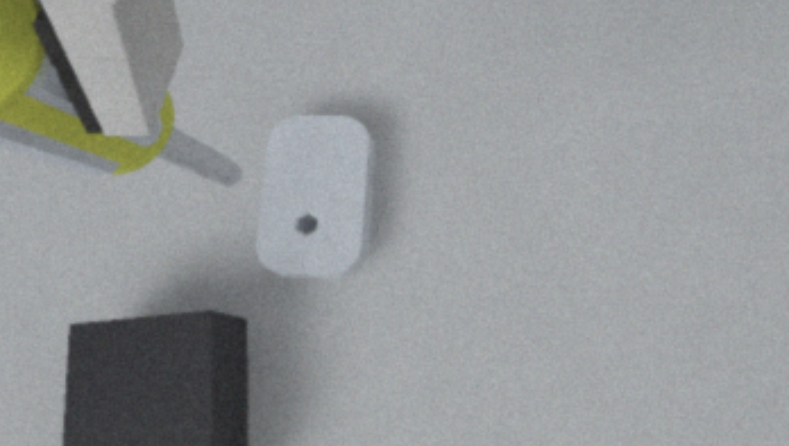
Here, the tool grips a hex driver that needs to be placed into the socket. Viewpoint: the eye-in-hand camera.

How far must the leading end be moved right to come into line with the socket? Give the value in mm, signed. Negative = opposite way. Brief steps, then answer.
Leading end at (230, 174), socket at (307, 223)
Gap along the axis ≈ 65.6 mm
Pushed straight in, it lands at (304, 223)
Its miss has a component of 2.8 px left
Scale that way ≈ 2.85 px/mm
Offset = 2.8 / 2.85 = 1.0 mm
So: 1.0
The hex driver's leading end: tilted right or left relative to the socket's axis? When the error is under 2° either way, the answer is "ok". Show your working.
Leading end at (230, 174)
50 mm back along its center line: (160, 139)
If it were straight, that would be at (136, 111)
The difference has a component of 25.5 px right
At about 4.67 px/mm, that's 25.5 / 4.67 = 5.5 mm
Its rear end leans asin(5.5 / 50) = 6° that way, so its leading end points left
So: left
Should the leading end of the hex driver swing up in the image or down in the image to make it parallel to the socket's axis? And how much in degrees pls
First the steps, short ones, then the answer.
Leading end at (230, 174)
50 mm back along its center line: (160, 139)
If it were straight, that would be at (136, 111)
The difference has a component of 28.5 px down in the image
At about 4.68 px/mm, that's 28.5 / 4.68 = 6.1 mm
Its rear end leans asin(6.1 / 50) = 7° that way, so its leading end points up in the image
So: down, 7°
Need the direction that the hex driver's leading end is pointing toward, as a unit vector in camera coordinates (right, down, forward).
[0.00, 0.16, 0.99]
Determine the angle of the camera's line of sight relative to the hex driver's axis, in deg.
18°
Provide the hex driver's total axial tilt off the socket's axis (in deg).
9°
